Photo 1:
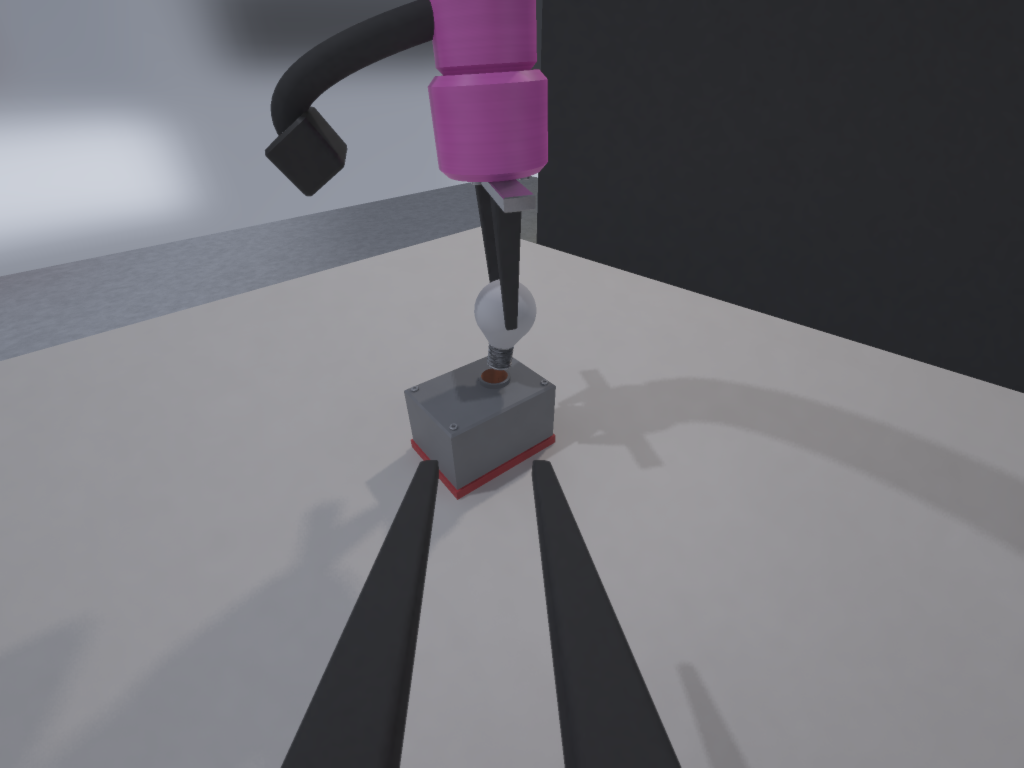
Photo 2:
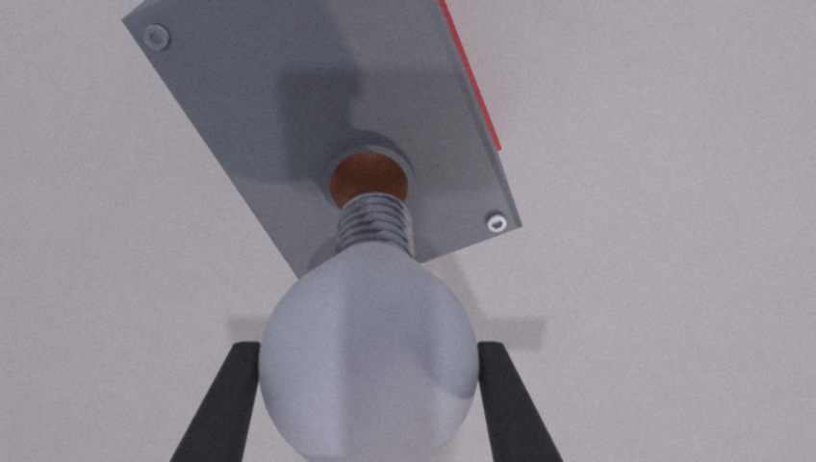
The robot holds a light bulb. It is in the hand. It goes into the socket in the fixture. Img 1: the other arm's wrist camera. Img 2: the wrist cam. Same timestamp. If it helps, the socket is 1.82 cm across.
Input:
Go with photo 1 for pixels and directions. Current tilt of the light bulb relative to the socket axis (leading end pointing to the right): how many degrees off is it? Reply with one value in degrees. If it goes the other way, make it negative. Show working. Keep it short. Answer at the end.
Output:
Leading end at (499, 363)
30 mm back along its center line: (503, 324)
If it were straight, that would be at (497, 324)
The difference has a component of 5.8 px to the right
At about 1.59 px/mm, that's 5.8 / 1.59 = 3.6 mm
Its back end leans asin(3.6 / 30) = 7° that way, so its leading end points to the left
=> -7

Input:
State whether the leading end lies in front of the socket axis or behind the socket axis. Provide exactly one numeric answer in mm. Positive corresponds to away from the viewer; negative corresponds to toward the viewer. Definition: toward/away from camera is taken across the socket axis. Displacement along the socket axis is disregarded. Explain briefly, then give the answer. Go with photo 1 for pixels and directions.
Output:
Photo 1: leading end at (499, 363), socket at (494, 375)
Photo 2: leading end at (375, 219), socket at (369, 187)
Let g be the gap along the axis, d the offset away from photo 1's camera, and s the offset to the right in photo 1
s ≈ 3.5 mm
In photo 1 it looks 7.7 mm out along the axis: 0.82 g + 0.57 d = 7.7
In photo 2 it looks 1.7 mm across the axis (right is positive): 0.99 d - 0.15 s = 1.7
Solving: g = 7.8 mm, d = 2.2 mm
=> 2.2

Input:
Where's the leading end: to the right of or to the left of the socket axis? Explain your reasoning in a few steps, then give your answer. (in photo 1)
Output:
Leading end at (499, 363), socket at (494, 375)
Gap along the axis ≈ 7.8 mm
Pushed straight in, it lands at (499, 373)
Its miss has a component of 5.1 px to the right
Scale that way ≈ 1.47 px/mm
Offset = 5.1 / 1.47 = 3.5 mm
=> Right

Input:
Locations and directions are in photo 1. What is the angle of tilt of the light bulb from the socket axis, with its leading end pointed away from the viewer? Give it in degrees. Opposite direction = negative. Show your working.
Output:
If it were straight, the light bulb would be seen about 57° from end-on
It's seen about 57° from end-on
Its back end leans 57 - 57 = 0°
=> 0
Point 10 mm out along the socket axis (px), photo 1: (493, 363)
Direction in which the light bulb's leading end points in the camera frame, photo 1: [-0.11, 0.81, 0.58]
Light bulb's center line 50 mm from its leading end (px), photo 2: (367, 414)
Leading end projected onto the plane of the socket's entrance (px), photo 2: (376, 201)

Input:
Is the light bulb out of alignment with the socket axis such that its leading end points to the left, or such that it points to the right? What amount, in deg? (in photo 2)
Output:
Right, 1°

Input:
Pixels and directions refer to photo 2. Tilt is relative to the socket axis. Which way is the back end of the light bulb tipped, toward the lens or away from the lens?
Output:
Away from the lens
